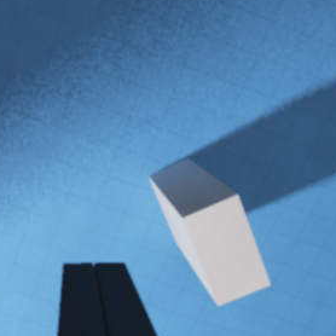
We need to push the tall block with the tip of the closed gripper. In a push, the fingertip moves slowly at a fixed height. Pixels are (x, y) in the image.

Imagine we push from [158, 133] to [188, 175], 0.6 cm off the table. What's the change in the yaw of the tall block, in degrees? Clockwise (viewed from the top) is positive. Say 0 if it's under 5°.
27
